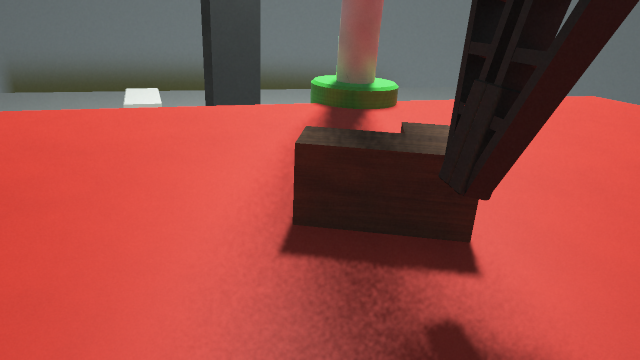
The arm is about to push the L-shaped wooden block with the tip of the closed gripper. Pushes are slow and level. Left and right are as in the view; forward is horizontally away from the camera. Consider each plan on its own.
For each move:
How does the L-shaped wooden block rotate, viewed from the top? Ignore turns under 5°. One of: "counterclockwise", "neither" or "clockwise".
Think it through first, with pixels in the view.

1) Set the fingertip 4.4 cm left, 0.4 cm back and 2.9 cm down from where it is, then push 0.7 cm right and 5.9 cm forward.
Center of mass: (395, 176)
Path: (310, 272) to (329, 198)
Looking along the push, its line passes 2.8 cm left of the center of mass.
Pushing on the left turns it clockwise.
Answer: clockwise

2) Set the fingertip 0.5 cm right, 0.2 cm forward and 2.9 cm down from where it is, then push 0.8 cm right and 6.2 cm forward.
Center of mass: (395, 176)
Path: (462, 268) to (437, 195)
Looking along the push, its line passes 2.1 cm right of the center of mass.
Pushing on the right turns it counterclockwise.
Answer: counterclockwise

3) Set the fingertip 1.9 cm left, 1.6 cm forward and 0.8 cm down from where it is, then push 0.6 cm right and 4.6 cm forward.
Center of mass: (395, 176)
Path: (387, 189) to (385, 150)
Looking along the push, its line passes 0.5 cm left of the center of mass.
Pushing on the left turns it clockwise.
Answer: clockwise

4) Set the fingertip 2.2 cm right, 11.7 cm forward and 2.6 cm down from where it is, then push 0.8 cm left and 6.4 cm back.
Center of mass: (395, 176)
Path: (429, 155) to (446, 199)
Looking along the push, its line passes 2.3 cm left of the center of mass.
Pushing on the left turns it clockwise.
Answer: clockwise

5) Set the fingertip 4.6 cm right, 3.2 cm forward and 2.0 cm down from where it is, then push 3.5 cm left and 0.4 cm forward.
Center of mass: (395, 176)
Path: (545, 209) to (452, 201)
Looking along the push, its line passes 1.5 cm left of the center of mass.
Pushing on the left turns it clockwise.
Answer: clockwise
